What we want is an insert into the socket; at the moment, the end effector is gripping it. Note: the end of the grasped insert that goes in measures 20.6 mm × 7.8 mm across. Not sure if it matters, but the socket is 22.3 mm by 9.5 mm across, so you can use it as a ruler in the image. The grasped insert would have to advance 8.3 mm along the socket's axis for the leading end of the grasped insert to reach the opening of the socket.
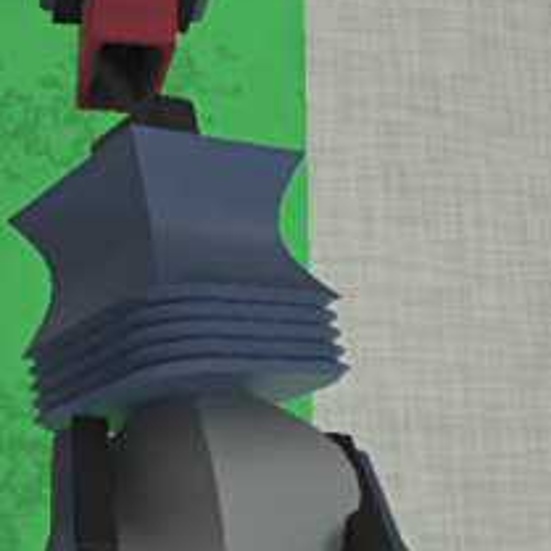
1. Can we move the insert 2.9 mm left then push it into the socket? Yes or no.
No. Swing the insert's tail end 10° left, pivoting on its tip. Turn it 26° counterclockwise, as seen from its tail end. Then make that move, and guide it straight in.

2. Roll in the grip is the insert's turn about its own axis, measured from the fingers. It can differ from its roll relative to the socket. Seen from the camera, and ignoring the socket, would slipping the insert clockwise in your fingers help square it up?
No

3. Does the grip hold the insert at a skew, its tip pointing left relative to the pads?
Yes
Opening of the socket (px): (122,78)
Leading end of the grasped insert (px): (139,123)
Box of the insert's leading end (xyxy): [89, 93, 193, 150]
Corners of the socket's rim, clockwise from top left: (101,44), (161,48), (141,109), (88,105)
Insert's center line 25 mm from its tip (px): (164,269)
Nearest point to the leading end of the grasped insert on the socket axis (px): (121,123)
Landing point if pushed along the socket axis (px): (140,78)
